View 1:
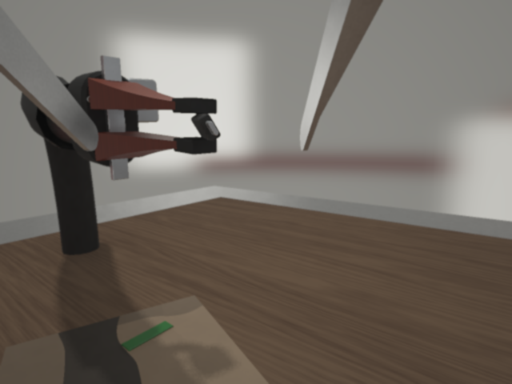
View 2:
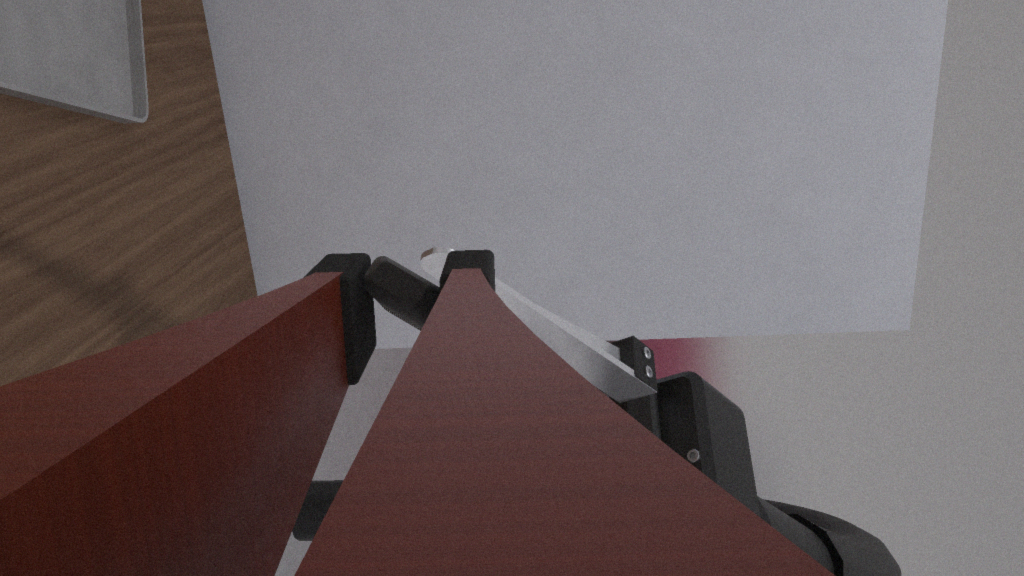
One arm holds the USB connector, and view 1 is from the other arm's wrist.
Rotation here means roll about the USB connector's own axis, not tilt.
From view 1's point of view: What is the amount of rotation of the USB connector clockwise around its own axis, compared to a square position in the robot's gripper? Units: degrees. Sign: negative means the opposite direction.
-32
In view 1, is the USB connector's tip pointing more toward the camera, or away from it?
Toward
